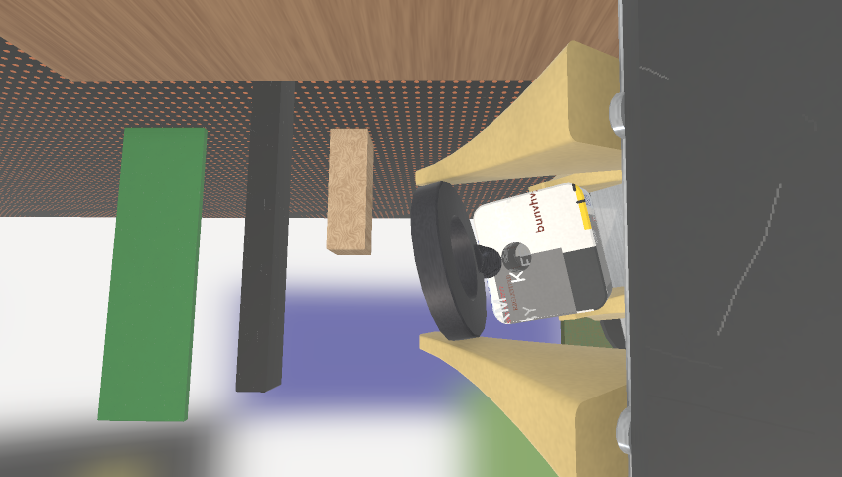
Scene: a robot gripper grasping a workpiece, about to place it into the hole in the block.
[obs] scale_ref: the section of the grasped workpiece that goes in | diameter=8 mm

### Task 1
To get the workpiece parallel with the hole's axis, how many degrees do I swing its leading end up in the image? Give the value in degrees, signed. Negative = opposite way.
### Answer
5
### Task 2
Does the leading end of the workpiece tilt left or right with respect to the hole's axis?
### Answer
Left
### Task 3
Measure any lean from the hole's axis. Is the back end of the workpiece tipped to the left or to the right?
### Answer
right
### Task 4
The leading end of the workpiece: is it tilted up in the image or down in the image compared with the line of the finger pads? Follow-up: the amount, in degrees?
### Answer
4° down
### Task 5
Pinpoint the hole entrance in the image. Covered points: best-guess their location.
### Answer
(516, 257)
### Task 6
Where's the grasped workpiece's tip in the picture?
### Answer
(487, 263)
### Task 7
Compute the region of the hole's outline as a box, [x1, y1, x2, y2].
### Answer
[501, 242, 531, 272]
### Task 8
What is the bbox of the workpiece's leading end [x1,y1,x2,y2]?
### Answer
[472, 248, 502, 278]
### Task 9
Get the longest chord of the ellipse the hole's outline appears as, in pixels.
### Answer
31
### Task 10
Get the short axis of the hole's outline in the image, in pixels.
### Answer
30
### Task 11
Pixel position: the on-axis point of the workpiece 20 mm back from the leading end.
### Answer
(469, 261)
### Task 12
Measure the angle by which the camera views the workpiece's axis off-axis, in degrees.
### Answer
11
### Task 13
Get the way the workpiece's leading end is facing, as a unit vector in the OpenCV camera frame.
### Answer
[0.31, 0.06, 0.95]
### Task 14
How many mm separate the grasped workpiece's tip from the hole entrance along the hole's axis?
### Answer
Can't tell exactly when looking along the axis: roughly 17 to 34 mm. A look from the side would settle it.
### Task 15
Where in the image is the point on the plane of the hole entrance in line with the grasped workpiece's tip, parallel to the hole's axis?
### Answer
(510, 257)
